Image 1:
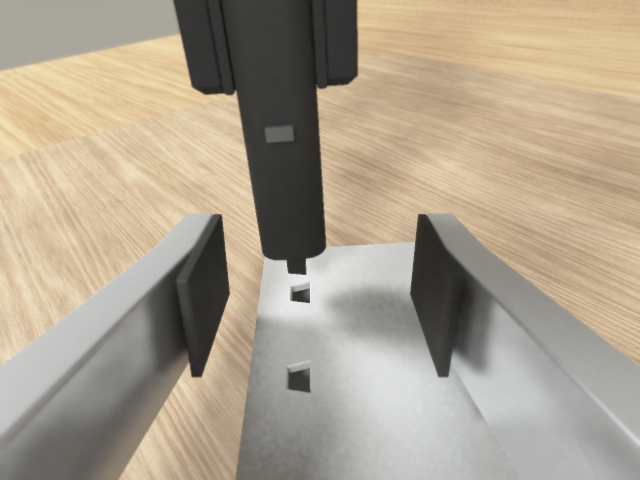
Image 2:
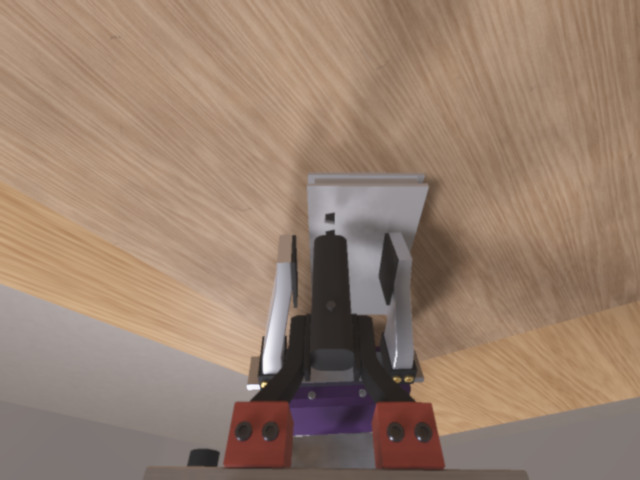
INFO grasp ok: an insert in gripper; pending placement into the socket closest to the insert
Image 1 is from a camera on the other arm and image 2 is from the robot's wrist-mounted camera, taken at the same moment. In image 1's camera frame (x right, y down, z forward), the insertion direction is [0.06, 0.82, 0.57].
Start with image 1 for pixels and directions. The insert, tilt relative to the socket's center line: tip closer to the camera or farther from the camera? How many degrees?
0.0 deg
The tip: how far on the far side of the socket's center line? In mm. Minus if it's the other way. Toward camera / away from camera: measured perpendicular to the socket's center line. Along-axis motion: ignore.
-1.6
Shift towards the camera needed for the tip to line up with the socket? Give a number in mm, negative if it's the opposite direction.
-1.6
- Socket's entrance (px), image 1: (300, 292)
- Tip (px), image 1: (297, 266)
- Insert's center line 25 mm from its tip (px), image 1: (288, 183)
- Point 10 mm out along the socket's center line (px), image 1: (297, 264)
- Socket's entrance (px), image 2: (330, 218)
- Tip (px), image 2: (330, 234)
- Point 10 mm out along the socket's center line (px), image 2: (330, 231)
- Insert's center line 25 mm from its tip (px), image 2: (330, 272)
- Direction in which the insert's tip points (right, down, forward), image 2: [0.01, -0.70, 0.71]
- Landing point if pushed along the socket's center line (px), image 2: (330, 220)
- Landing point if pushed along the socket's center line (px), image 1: (300, 296)
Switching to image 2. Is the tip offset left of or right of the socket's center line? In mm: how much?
0.0 mm
